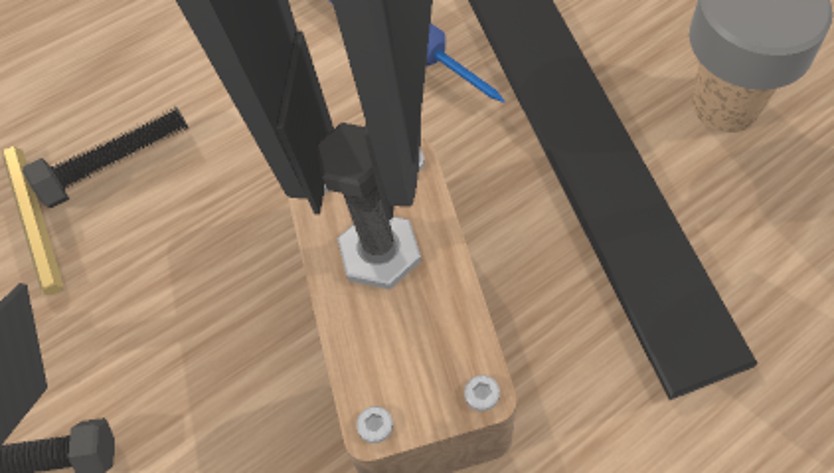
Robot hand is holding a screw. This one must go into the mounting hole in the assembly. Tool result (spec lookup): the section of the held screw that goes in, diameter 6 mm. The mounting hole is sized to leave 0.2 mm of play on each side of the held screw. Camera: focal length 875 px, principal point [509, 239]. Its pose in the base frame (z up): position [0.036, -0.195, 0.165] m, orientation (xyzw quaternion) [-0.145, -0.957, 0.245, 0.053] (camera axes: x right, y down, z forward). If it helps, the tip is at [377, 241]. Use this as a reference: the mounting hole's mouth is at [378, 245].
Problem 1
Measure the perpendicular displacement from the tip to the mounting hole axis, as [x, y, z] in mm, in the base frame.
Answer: [0.0, 0.0, 0.0]

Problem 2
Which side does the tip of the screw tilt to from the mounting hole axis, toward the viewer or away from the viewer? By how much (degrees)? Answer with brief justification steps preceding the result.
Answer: Tip at [377, 241]
30 mm back along its center line: [353, 163]
If it were straight, that would be at [356, 143]
The difference has a component of 17.8 px toward the viewer
At about 5.57 px/mm, that's 17.8 / 5.57 = 3.2 mm
Its tail end leans asin(3.2 / 30) = 6° that way, so its tip points away from the viewer
So: away, 6°

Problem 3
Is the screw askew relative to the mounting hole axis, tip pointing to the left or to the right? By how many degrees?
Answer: right, 2°

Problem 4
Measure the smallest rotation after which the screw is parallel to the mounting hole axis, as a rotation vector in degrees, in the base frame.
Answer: [6, -2, 0]

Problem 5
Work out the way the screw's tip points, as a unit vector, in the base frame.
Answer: [-0.04, -0.10, -0.99]

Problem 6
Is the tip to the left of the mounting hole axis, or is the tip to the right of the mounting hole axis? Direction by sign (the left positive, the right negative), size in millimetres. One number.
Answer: 0.0

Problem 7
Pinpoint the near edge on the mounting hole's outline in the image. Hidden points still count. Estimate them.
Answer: [381, 261]

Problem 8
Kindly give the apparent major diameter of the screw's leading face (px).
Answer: 33 px

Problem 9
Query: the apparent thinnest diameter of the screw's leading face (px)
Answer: 29 px

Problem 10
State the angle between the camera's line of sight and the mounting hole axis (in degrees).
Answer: 29°

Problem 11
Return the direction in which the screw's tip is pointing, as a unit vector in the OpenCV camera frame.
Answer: [-0.02, 0.38, 0.92]

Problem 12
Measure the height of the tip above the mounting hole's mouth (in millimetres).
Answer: 1.7 mm

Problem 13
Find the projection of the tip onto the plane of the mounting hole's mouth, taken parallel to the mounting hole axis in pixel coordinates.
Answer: [378, 245]

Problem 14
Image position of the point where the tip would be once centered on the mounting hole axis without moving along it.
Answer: [377, 241]

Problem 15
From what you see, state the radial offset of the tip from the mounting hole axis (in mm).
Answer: 0.1 mm
